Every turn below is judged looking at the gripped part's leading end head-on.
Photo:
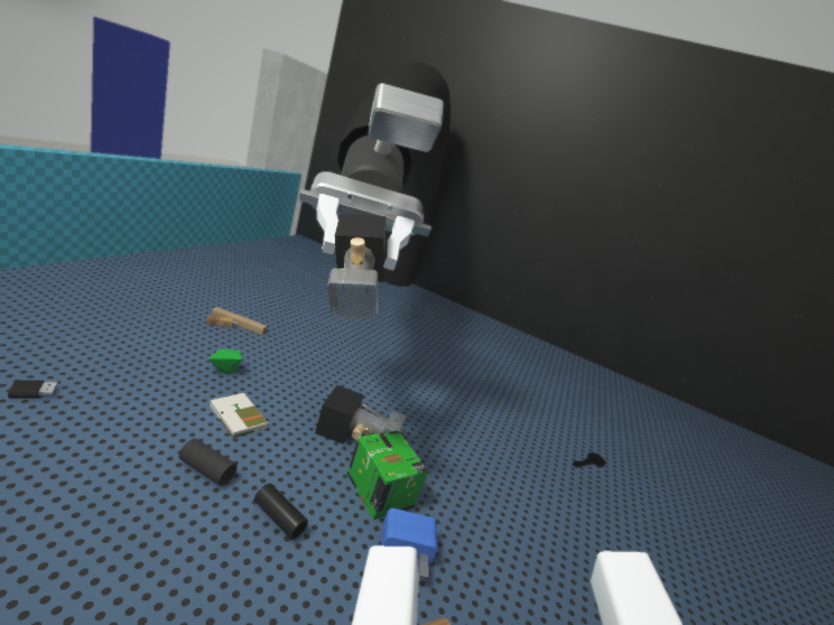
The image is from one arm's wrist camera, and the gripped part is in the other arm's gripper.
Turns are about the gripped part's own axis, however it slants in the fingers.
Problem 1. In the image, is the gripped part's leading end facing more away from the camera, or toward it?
Toward

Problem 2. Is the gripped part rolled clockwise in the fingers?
No
